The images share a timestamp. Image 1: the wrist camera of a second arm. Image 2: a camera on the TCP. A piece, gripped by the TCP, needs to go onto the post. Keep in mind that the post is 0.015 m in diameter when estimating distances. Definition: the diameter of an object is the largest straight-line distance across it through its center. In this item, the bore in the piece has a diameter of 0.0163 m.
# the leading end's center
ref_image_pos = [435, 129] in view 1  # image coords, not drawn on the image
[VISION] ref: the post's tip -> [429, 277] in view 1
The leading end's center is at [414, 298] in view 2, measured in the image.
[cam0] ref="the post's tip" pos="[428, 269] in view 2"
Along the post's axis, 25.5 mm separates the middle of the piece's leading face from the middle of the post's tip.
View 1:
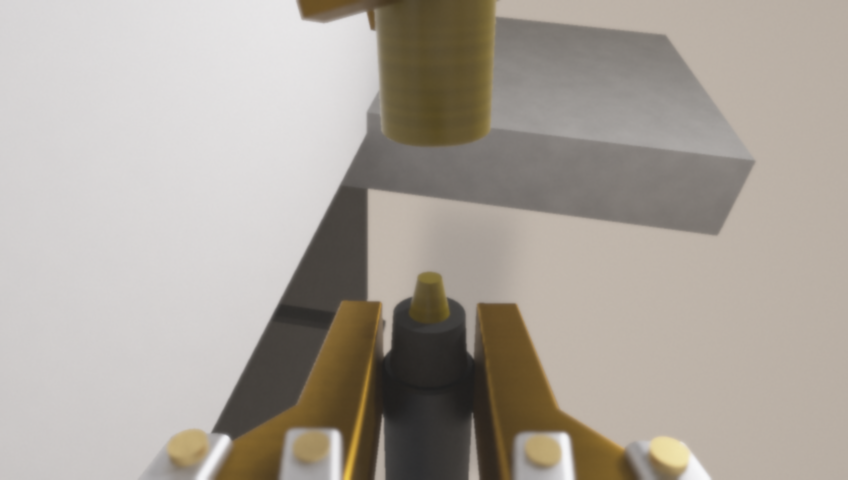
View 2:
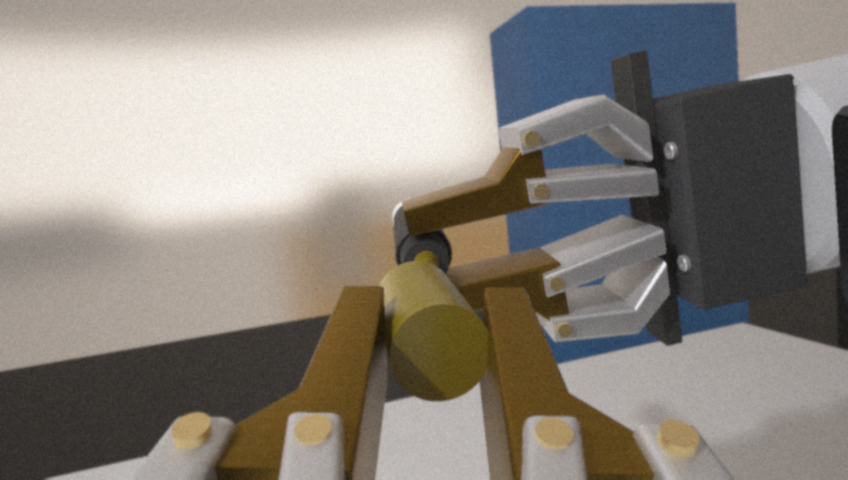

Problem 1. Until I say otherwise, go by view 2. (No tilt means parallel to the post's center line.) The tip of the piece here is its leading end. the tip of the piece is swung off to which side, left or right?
left
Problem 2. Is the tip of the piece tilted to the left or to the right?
The tip is tilted to the left.
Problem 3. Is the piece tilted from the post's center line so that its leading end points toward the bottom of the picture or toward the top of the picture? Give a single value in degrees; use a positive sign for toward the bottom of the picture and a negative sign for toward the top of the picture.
-0.2
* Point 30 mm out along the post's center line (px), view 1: [432, 107]
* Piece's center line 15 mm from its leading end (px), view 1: [435, 35]
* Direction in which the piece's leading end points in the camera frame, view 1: [0.02, 0.87, 0.49]
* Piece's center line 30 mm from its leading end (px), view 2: [439, 349]
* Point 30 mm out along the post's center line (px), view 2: [438, 302]
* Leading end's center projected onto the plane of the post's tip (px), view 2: [410, 271]
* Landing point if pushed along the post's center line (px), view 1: [433, 264]
